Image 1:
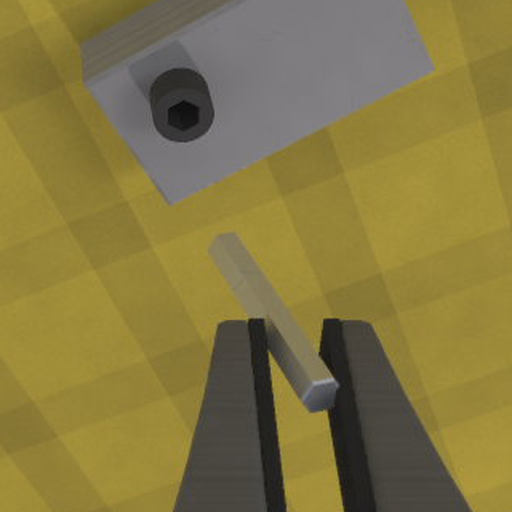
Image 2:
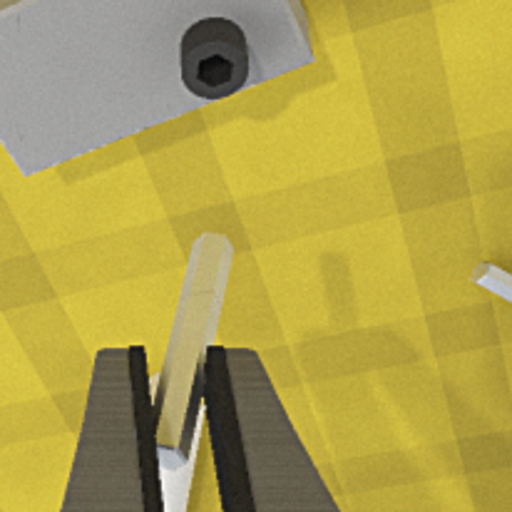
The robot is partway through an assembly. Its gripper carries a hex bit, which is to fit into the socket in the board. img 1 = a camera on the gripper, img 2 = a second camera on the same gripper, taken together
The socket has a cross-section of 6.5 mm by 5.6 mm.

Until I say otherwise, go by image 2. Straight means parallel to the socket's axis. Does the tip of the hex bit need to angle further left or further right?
Further left

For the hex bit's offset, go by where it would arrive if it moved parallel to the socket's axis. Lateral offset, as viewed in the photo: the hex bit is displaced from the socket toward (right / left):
Left

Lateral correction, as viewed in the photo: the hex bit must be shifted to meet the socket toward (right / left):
Right

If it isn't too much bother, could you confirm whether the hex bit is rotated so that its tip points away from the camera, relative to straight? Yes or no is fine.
No

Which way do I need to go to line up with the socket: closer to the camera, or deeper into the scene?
Closer to the camera.

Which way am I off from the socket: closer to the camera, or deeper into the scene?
Deeper into the scene.
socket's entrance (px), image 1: (183, 116)
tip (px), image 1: (224, 246)
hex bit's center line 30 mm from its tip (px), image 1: (303, 368)
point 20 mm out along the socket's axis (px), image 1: (197, 178)
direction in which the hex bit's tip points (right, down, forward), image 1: [-0.27, -0.50, 0.82]
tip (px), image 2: (213, 244)
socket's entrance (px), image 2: (214, 70)
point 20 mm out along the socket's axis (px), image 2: (219, 142)
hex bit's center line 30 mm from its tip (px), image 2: (173, 419)
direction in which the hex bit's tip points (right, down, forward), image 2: [0.27, -0.72, 0.64]
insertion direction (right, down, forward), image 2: [0.09, -0.67, 0.73]
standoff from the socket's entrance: 41.0 mm
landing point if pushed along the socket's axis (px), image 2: (204, 81)
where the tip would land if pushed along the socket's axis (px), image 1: (191, 105)

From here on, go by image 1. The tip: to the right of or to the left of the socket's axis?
right

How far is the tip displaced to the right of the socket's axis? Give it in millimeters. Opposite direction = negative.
1.8
